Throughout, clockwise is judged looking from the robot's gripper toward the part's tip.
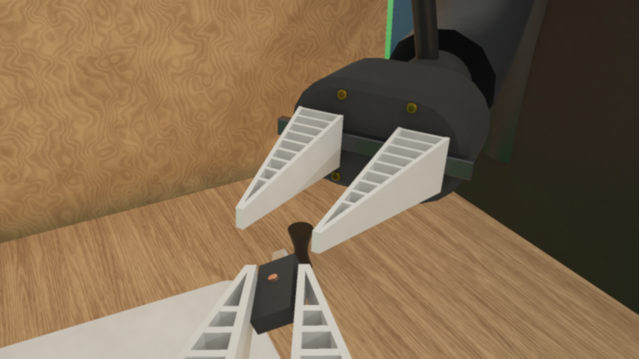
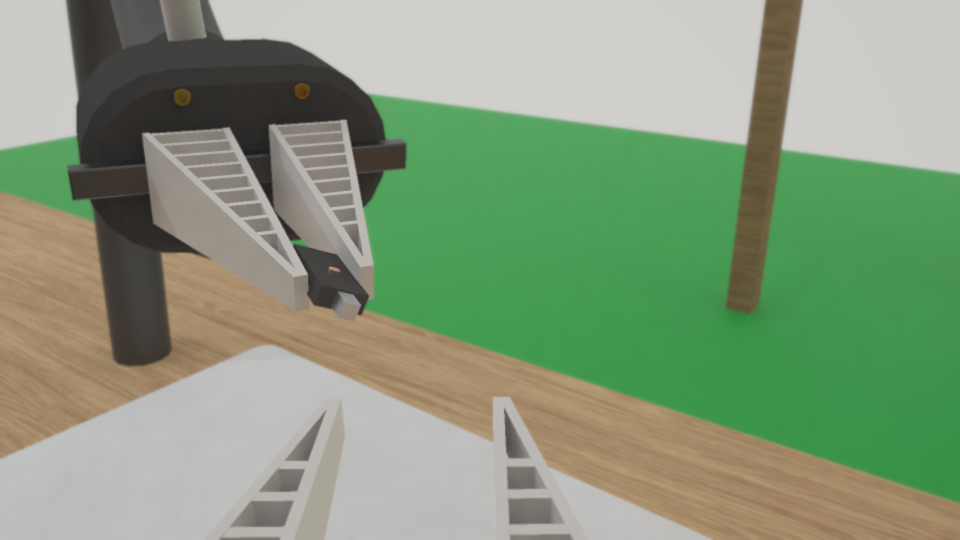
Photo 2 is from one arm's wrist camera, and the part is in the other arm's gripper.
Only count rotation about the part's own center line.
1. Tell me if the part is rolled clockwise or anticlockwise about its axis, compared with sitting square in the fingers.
Anticlockwise
